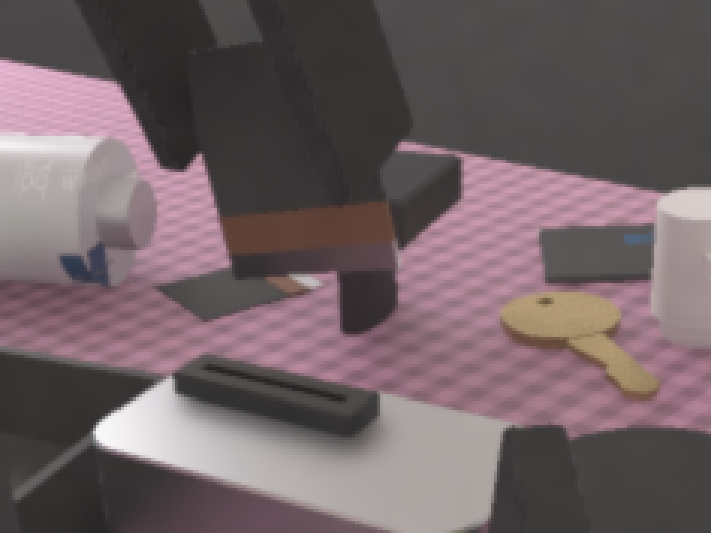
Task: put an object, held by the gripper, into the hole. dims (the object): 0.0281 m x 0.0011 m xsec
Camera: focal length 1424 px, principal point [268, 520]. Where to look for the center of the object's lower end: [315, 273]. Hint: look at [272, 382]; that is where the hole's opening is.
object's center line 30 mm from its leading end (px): [265, 71]
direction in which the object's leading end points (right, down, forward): [0.25, 0.86, 0.44]
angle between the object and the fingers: 23.6 degrees
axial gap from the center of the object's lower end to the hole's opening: 25.0 mm
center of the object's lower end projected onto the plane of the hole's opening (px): [325, 422]
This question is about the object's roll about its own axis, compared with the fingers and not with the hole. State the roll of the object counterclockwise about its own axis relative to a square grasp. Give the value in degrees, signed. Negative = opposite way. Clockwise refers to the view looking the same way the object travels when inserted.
11.2
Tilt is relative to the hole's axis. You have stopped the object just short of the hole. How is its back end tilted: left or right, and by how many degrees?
Left, 9.7°
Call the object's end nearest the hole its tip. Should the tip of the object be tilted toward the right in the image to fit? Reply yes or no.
no
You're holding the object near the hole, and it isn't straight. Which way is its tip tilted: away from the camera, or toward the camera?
toward
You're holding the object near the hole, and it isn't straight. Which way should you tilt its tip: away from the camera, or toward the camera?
away
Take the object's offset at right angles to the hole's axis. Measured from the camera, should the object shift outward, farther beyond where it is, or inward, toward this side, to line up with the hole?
Outward
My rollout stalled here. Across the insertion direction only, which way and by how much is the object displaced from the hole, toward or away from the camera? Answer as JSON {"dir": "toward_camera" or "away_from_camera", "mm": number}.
{"dir": "toward_camera", "mm": 16.2}
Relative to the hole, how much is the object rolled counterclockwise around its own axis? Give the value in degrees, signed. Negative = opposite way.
6.4
